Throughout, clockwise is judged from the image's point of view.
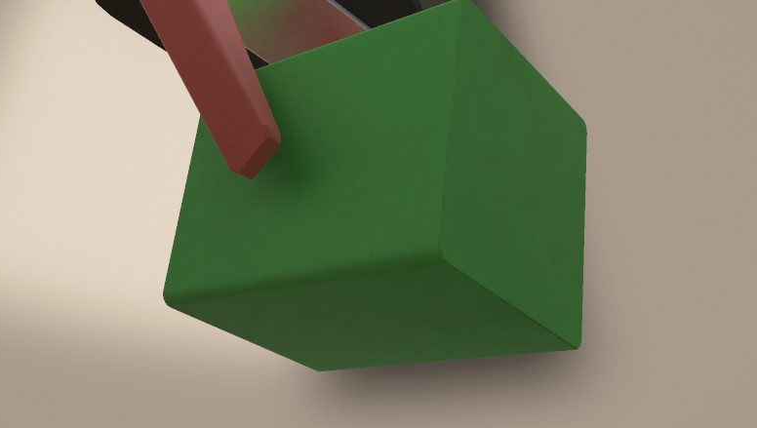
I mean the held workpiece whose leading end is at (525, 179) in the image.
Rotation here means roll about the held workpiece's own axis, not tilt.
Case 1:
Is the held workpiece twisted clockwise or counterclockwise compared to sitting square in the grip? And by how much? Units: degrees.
Counterclockwise, 6.4°
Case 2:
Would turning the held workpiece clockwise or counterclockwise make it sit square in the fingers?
Clockwise
